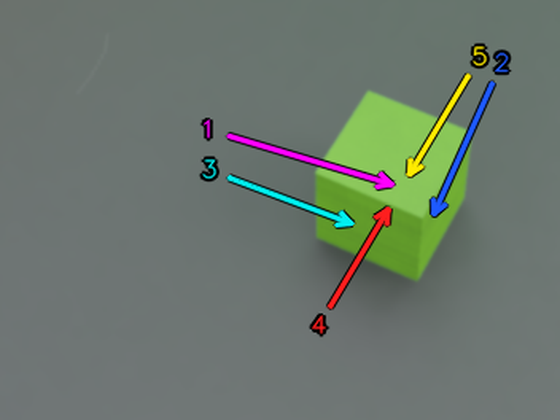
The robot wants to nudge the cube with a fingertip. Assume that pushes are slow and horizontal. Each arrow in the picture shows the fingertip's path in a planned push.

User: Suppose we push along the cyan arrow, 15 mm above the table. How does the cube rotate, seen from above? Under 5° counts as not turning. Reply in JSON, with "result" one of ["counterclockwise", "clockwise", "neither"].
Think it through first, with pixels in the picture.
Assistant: The push goes from (229, 178) to (351, 223).
In the picture, it goes mostly right.
The center of mass is at (392, 186).
The push's line passes below the center of mass.
Pushing right, below the center of mass, turns it counterclockwise.
Answer: {"result": "counterclockwise"}
